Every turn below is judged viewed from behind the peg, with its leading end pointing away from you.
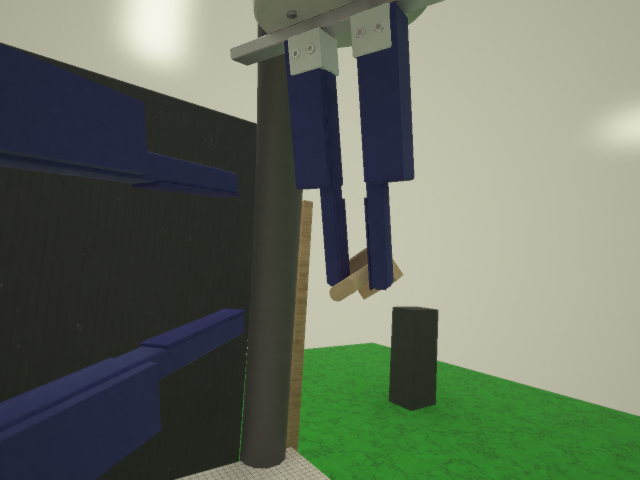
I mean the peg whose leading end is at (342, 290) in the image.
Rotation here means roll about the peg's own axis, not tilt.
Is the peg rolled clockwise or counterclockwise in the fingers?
Clockwise
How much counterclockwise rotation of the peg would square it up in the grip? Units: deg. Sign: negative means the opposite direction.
32
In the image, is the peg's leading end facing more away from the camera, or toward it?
Toward
